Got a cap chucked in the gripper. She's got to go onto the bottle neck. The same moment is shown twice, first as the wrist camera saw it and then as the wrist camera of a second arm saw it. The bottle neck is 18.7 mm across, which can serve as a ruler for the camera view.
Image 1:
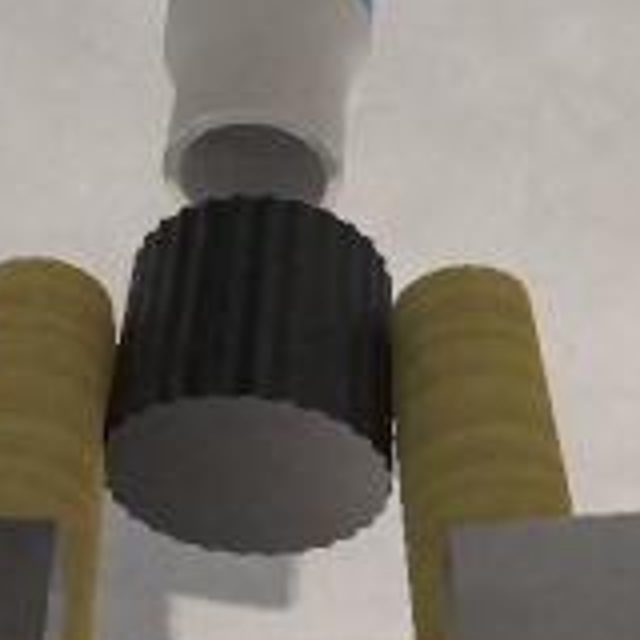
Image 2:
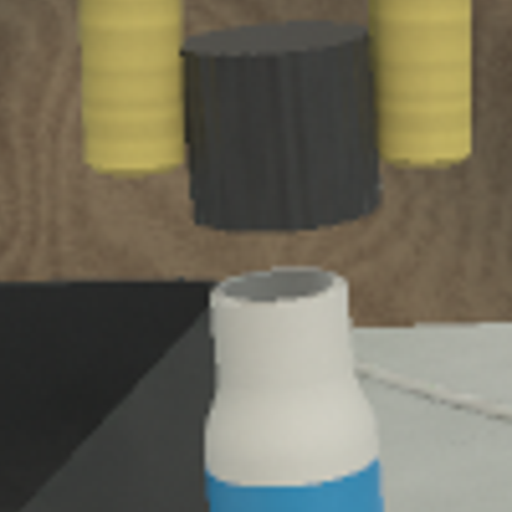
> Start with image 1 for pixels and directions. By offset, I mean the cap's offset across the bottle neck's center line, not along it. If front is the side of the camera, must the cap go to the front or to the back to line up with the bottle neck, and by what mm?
To the front, 3.7 mm.
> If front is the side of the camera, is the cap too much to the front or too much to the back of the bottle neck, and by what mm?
Too much to the back, 3.7 mm.
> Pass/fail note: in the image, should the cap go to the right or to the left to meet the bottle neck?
To the left
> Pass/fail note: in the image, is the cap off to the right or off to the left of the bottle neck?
Off to the right
